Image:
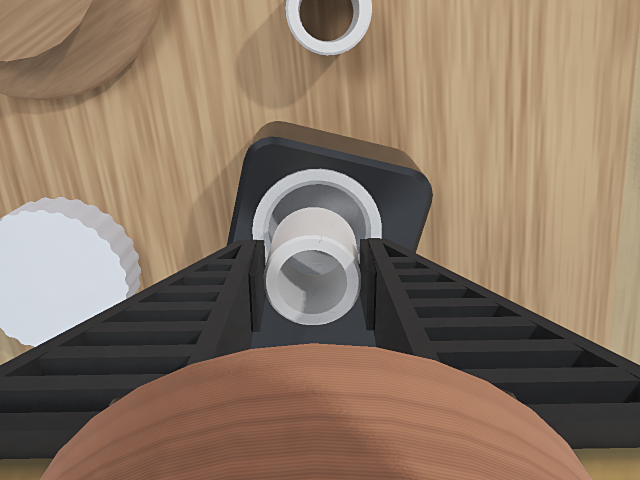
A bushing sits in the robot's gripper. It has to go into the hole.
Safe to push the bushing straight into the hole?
Yes. It's lined up and straight, so slide it straight in.
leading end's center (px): [314, 247]
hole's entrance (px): [317, 233]
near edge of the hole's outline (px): [316, 185]
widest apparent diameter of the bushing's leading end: 84 px
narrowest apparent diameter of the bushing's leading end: 78 px
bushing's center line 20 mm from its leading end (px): [312, 276]
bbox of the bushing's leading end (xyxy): [272, 207, 355, 286]
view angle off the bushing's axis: 20.3 degrees
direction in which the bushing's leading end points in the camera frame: [0.00, -0.33, 0.94]
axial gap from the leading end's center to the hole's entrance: 9.5 mm
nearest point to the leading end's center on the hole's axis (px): [317, 244]
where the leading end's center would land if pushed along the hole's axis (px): [313, 236]
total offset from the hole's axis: 1.3 mm
